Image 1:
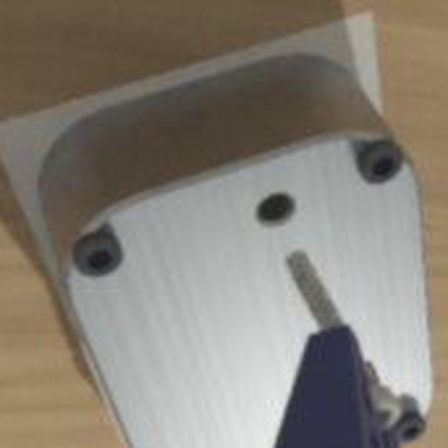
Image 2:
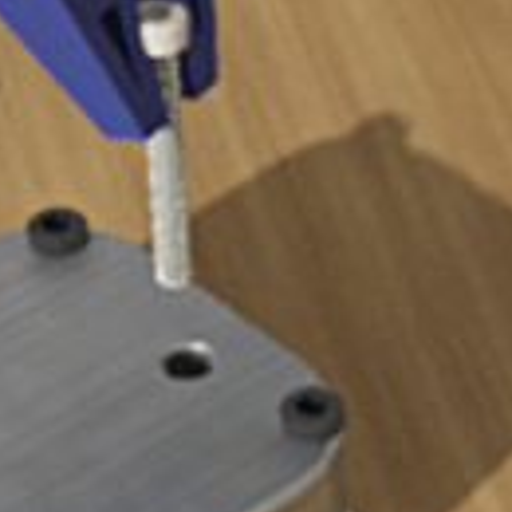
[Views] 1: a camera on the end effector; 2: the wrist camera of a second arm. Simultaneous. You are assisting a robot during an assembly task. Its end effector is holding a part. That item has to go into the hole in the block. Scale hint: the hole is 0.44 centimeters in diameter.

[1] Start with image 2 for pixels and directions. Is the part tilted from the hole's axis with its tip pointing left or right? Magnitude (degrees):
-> left, 2°

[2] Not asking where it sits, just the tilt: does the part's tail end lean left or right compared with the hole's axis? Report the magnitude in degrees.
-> right, 2°
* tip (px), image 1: (295, 259)
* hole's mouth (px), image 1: (275, 209)
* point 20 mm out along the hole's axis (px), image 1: (331, 317)
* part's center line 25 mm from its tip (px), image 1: (375, 408)
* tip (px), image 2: (174, 277)
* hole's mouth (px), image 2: (187, 360)
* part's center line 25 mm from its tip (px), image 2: (158, 27)
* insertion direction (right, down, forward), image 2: [-0.05, 0.68, 0.73]
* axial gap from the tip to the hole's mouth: 9.3 mm
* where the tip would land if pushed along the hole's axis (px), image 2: (181, 358)
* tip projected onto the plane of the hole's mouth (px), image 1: (271, 212)
